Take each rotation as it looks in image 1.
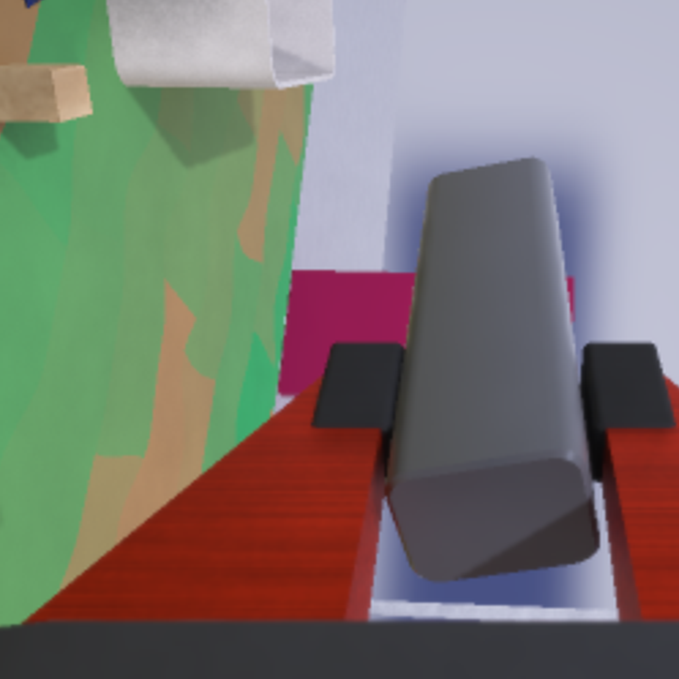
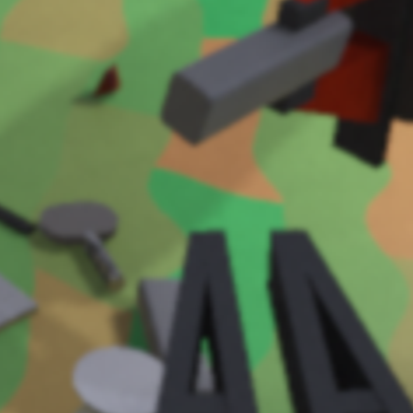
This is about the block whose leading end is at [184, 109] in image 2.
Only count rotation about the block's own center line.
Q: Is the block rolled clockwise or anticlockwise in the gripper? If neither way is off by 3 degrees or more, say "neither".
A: Anticlockwise
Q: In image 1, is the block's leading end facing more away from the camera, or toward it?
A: Away
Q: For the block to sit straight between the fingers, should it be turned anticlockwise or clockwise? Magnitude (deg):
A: Clockwise, 11 degrees
